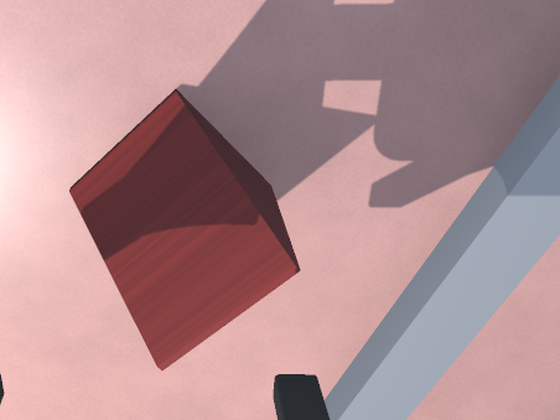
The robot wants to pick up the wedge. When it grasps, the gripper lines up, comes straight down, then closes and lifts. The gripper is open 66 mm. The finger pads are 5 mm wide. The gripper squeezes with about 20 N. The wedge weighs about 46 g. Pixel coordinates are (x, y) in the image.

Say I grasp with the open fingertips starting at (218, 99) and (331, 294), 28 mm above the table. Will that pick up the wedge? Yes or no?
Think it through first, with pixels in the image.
Way in: clear.
The fingers overlap it by 19 mm from their tips.
They meet a corner or a slope.
That's too steep for friction to hold.
Answer: No
